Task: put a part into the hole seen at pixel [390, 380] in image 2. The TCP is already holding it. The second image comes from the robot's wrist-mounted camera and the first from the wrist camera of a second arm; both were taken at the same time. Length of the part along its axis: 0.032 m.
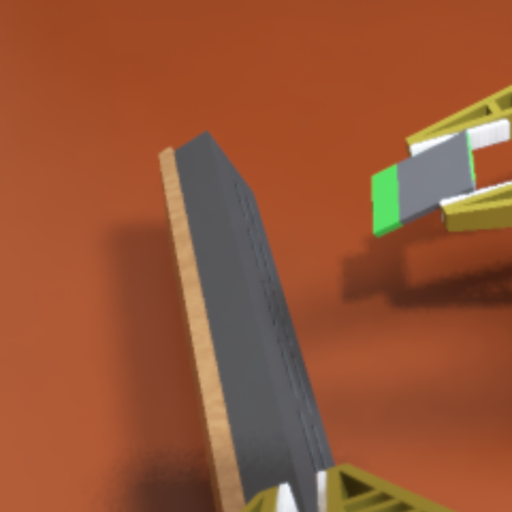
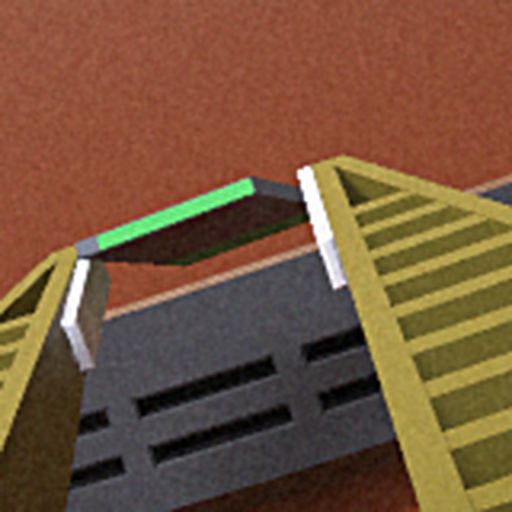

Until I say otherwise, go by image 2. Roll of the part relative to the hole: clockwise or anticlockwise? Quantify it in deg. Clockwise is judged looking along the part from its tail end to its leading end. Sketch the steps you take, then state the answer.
Across its leading end, its midline runs from (258, 224) to (262, 239)
Matched to the hole, that would run from (258, 224) to (262, 239)
So it's rolled about 0°
So: 0°
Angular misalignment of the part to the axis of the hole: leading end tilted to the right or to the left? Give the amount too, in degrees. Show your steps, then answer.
Leading end at (260, 232)
30 mm back along its center line: (169, 220)
If it were straight, that would be at (244, 227)
The difference has a component of 76.3 px to the left
At about 8.5 px/mm, that's 76.3 / 8.5 = 9.0 mm
Its tail end leans asin(9.0 / 30) = 17° that way, so its leading end points to the right
So: 17° right
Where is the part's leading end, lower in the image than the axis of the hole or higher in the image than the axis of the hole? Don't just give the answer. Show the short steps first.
Leading end at (260, 232), hole at (390, 380)
Gap along the axis ≈ 46.9 mm
Pushed straight in, it lands at (276, 236)
Its miss has a component of 144.8 px toward the top of the picture
Scale that way ≈ 5.8 px/mm
Offset = 144.8 / 5.8 = 25.0 mm
So: higher
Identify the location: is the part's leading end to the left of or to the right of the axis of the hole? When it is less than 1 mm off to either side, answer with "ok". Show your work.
Leading end at (260, 232), hole at (390, 380)
Gap along the axis ≈ 46.9 mm
Pushed straight in, it lands at (276, 236)
Its miss has a component of 113.7 px to the left
Scale that way ≈ 5.82 px/mm
Offset = 113.7 / 5.82 = 19.5 mm
So: left
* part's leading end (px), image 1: (374, 206)
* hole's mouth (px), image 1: (282, 318)
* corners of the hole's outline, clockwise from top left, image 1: (273, 292), (277, 297), (291, 345), (287, 340)
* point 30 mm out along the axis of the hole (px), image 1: (358, 274)
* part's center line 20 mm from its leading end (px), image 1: (433, 177)
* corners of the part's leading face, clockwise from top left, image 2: (182, 252), (336, 195), (341, 210), (186, 266)
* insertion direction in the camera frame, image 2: [0.09, 0.12, 0.99]
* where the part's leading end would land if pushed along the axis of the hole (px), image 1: (241, 283)
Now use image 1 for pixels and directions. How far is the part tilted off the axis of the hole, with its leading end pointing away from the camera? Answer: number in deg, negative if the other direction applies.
+17
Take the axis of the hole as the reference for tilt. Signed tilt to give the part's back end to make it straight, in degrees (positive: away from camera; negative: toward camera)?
+17°
